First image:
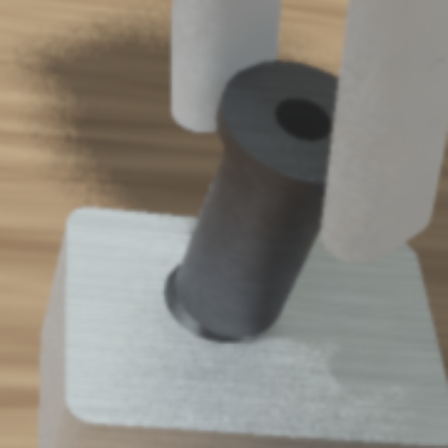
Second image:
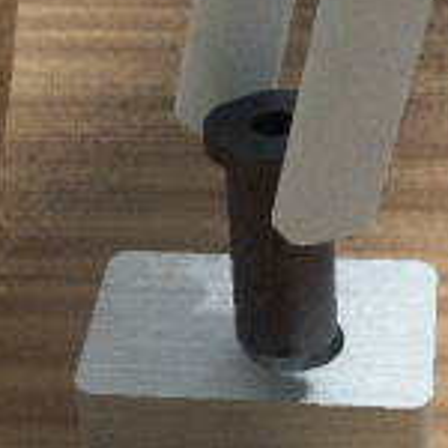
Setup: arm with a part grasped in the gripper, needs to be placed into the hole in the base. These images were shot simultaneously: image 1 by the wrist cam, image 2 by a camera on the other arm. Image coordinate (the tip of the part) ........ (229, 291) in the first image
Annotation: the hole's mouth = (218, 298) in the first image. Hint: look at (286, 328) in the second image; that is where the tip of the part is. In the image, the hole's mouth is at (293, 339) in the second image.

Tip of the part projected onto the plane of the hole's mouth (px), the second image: (286, 338)
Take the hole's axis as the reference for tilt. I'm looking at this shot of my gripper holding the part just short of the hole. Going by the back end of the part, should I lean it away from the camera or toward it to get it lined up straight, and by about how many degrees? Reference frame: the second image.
Toward the camera, 3°
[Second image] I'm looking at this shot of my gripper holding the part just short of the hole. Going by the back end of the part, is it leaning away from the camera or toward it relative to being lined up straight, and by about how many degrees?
Away from the camera, 3°
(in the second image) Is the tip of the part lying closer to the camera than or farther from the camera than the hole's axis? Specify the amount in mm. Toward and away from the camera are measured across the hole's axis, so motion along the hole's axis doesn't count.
0.2 mm farther
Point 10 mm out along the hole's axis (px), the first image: (241, 234)
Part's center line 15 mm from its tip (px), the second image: (281, 213)
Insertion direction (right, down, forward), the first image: [-0.24, 0.73, 0.63]
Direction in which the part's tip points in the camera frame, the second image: [0.06, 0.78, 0.62]
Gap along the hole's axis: 1.4 mm
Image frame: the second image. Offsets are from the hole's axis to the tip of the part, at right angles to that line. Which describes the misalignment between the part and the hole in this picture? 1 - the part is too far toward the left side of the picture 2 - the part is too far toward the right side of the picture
1
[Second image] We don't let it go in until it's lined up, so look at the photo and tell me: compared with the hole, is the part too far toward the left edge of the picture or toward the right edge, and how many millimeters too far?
Toward the left edge, 0.8 mm
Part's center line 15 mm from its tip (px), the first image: (270, 196)
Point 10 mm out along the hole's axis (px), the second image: (292, 267)
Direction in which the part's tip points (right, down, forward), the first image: [-0.27, 0.70, 0.66]
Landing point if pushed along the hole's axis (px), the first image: (226, 300)
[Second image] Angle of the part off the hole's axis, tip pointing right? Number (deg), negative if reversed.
+1
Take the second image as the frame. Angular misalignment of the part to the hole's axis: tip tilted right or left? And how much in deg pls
1 degree right
